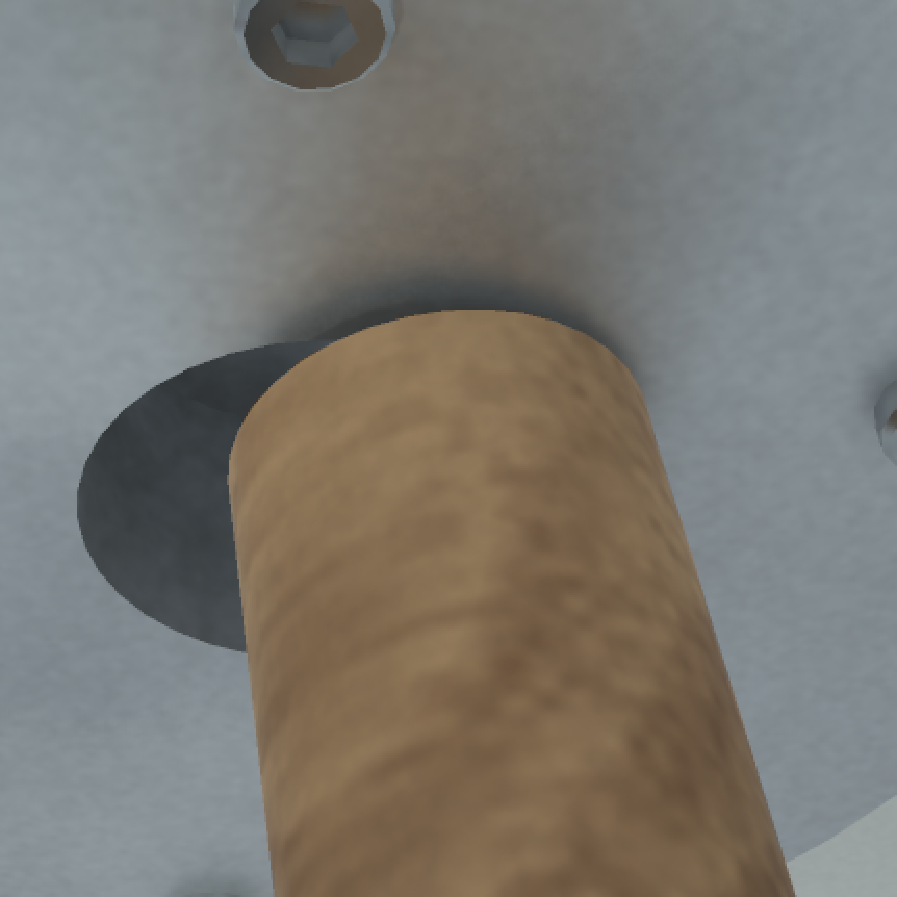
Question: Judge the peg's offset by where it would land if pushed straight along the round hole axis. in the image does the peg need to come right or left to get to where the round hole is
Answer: left

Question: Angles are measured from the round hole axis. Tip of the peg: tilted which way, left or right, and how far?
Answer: 5° to the left

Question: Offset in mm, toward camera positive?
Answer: 4.0 mm

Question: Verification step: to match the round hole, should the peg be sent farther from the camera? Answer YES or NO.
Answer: YES

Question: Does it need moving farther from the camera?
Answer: Yes.
